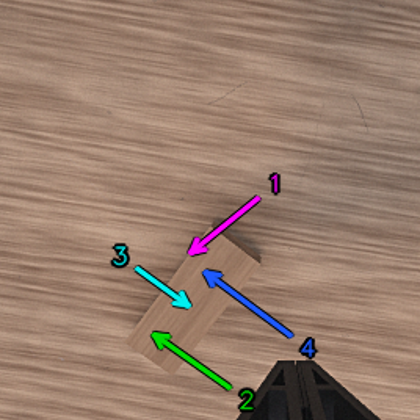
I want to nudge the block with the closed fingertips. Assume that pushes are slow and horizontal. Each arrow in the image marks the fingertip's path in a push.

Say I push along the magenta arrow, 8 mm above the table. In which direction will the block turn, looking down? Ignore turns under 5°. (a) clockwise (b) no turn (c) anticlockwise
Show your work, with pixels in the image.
The push goes from [257, 198] to [191, 252].
In the image, it goes mostly left.
The center of mass is at [193, 298].
The push's line passes above the center of mass.
Pushing left, above the center of mass, turns it counterclockwise.
Answer: c
